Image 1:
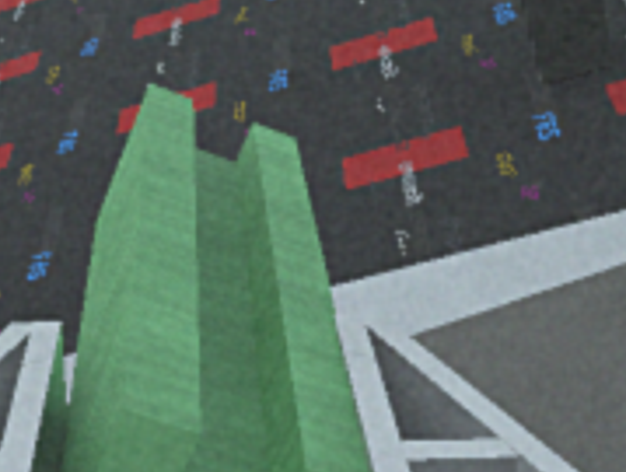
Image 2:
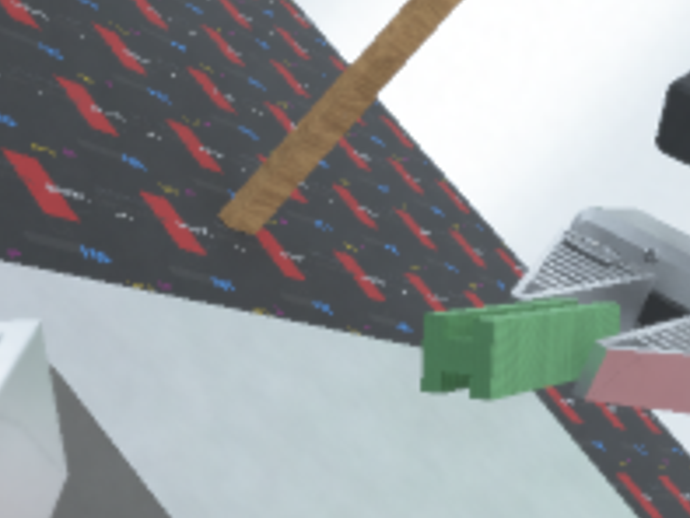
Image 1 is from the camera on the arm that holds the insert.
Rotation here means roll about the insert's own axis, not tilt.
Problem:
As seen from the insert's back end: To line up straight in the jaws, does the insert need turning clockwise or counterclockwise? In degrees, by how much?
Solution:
22.6° counterclockwise
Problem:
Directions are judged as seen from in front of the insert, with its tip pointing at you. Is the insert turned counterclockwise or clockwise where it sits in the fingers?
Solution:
counterclockwise
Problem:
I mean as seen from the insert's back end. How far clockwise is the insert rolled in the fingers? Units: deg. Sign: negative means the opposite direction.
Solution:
22.6
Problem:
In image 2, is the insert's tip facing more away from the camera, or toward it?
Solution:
toward
